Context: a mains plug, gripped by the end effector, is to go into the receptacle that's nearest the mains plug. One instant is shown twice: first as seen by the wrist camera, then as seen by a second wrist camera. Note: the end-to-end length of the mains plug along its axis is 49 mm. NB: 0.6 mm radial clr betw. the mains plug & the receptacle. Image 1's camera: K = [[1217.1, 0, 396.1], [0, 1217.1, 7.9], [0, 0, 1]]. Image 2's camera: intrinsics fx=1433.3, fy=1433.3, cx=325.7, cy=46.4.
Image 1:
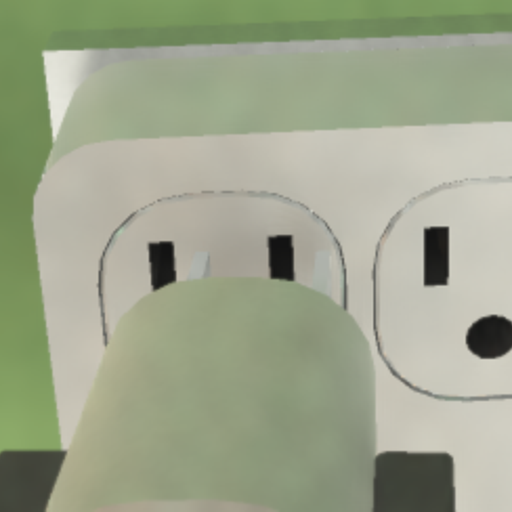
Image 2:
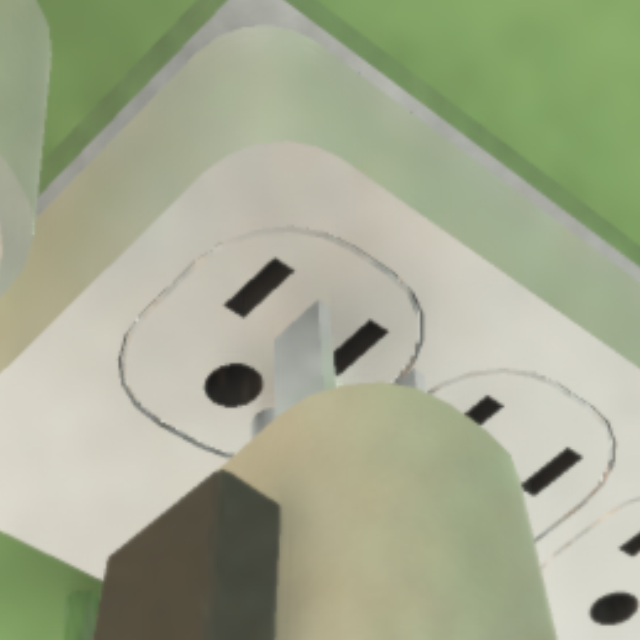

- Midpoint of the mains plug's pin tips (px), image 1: (266, 316)
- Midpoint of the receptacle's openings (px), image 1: (225, 308)
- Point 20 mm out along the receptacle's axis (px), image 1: (217, 432)
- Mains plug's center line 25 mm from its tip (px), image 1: (237, 482)
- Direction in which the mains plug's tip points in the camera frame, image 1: [0.00, -0.35, 0.94]
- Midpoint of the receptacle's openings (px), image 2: (272, 350)
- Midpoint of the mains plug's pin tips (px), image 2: (314, 387)
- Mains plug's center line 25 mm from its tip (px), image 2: (326, 586)
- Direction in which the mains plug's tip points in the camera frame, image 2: [-0.05, -0.45, 0.89]
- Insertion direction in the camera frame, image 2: [-0.11, -0.51, 0.85]
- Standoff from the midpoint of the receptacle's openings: 2.9 mm
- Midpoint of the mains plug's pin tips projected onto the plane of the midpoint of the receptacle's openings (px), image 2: (311, 366)
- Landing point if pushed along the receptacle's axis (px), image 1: (266, 301)
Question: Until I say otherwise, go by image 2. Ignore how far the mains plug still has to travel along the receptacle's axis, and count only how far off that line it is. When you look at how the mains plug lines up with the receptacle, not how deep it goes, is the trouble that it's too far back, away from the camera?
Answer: Yes
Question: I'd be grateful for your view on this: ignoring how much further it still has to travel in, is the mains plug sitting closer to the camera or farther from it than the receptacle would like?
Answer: farther
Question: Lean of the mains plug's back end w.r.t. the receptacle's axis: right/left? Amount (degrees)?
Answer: Left, 3°
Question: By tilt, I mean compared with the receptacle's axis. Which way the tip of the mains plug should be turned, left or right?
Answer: It should be turned to the left.
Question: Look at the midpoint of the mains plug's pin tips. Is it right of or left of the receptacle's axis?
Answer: Right
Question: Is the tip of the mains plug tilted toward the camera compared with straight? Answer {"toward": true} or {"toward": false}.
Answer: {"toward": false}
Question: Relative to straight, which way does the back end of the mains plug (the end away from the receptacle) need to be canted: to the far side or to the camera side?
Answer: Far side
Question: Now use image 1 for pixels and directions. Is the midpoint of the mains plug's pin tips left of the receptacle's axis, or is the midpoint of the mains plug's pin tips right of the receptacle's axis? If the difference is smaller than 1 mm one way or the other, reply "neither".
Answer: Right
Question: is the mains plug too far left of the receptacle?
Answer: no
